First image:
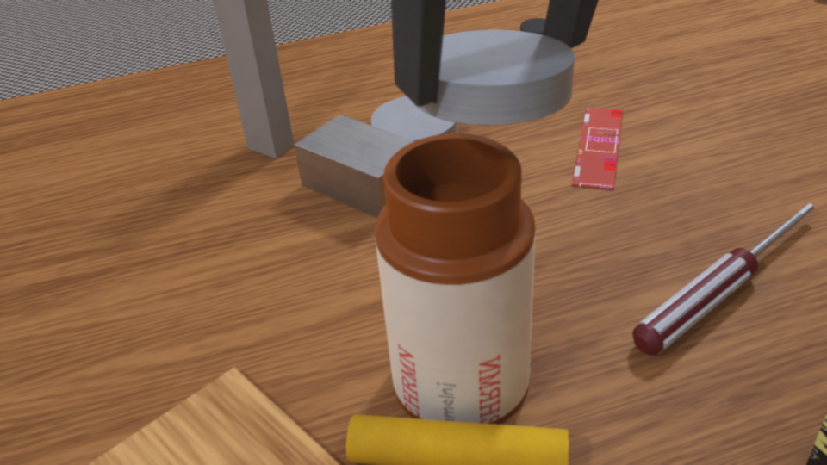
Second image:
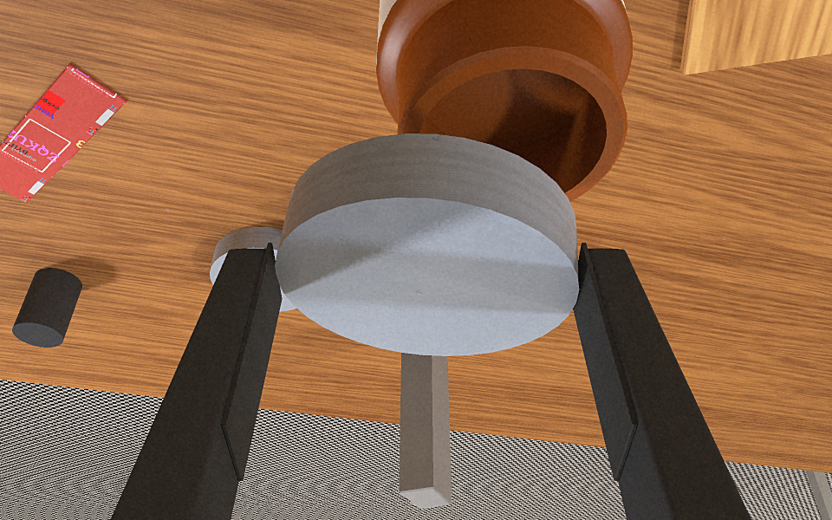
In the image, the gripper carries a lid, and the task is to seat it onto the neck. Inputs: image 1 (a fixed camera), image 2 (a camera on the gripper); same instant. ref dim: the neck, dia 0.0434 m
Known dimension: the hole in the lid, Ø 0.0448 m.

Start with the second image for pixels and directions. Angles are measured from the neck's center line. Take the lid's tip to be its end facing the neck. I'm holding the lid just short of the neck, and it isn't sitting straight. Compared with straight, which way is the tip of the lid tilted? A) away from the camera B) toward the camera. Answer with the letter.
B
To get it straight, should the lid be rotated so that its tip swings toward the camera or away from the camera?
Away from the camera
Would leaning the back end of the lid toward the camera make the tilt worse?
No
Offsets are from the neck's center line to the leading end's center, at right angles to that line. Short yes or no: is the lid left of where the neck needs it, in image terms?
Yes
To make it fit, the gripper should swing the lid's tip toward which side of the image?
Left
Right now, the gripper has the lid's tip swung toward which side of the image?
Right
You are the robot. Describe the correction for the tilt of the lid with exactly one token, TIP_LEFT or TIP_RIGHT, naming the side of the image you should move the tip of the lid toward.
TIP_LEFT
